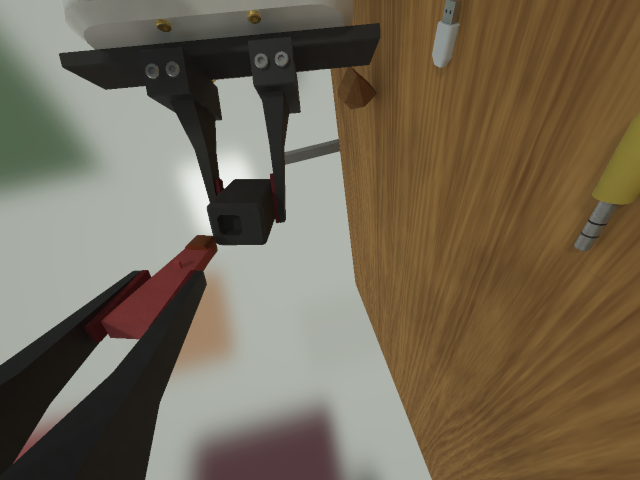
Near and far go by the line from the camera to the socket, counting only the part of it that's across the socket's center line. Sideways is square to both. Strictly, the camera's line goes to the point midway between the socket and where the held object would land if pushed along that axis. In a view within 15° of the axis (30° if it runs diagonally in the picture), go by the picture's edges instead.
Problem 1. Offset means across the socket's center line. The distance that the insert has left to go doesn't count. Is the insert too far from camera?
Yes
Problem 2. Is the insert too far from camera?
Yes
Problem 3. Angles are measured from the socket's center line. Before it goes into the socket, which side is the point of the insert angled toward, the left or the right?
It's angled toward the right.
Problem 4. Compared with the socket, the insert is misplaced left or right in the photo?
Left
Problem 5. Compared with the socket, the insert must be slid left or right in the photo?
Right
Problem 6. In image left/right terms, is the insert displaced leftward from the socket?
Yes
